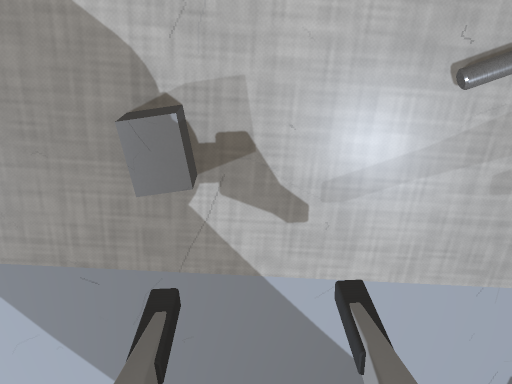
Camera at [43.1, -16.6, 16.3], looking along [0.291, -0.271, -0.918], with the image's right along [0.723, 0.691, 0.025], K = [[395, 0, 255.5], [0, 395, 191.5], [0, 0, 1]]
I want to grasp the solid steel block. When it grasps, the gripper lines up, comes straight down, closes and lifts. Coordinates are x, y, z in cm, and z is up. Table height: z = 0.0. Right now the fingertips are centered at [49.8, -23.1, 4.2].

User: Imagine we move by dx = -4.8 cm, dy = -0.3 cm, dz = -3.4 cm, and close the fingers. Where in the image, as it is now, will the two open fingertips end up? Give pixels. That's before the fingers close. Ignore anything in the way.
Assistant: [97, 187] and [235, 181]

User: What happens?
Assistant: It's held firmly, and lifts cleanly.

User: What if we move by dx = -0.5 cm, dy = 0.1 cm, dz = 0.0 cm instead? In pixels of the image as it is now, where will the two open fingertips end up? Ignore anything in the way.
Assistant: [170, 288] and [326, 281]

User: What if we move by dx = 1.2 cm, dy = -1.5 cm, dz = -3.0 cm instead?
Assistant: [190, 289] and [315, 283]
